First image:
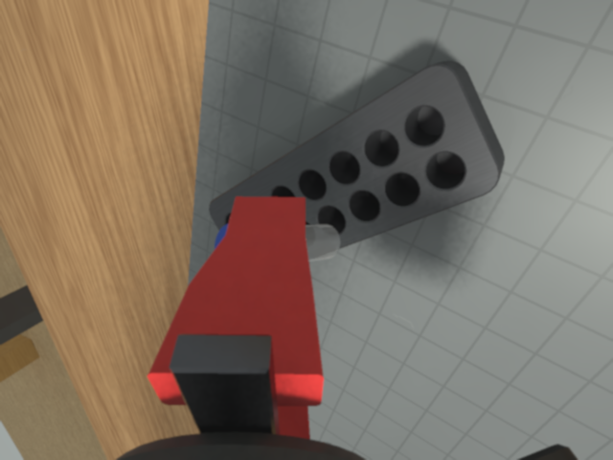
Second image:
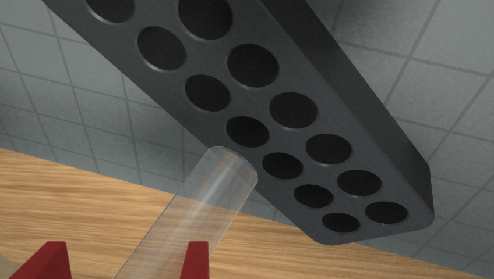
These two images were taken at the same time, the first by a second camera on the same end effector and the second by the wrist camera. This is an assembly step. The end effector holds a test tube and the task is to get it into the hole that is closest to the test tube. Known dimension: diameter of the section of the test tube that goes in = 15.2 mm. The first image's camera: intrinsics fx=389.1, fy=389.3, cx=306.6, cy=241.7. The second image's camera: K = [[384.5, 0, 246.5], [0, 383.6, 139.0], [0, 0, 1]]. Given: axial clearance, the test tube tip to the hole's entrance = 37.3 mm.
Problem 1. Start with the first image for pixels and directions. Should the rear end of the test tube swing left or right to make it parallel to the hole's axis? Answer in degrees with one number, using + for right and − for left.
9
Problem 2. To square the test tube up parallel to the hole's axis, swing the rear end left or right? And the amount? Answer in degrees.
9° right
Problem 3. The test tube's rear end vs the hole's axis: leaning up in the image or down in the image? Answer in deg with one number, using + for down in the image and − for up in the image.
-20
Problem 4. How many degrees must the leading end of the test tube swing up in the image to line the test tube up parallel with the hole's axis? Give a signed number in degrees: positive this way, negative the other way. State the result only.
20
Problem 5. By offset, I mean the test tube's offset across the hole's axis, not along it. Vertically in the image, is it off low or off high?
Low
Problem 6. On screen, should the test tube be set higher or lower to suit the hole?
higher
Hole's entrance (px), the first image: x=363, y=206
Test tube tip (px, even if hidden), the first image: x=326, y=241
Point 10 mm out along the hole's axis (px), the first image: x=356, y=213
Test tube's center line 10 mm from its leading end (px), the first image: x=314, y=242
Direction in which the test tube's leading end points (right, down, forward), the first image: [0.57, -0.05, 0.82]
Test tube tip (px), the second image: x=234, y=163
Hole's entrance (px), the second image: x=251, y=68
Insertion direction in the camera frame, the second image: [0.23, -0.71, 0.66]
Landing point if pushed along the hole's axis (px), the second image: x=264, y=76
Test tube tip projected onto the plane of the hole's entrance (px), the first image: x=357, y=212
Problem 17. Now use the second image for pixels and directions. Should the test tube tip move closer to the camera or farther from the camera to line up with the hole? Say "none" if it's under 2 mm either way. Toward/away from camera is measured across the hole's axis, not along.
none
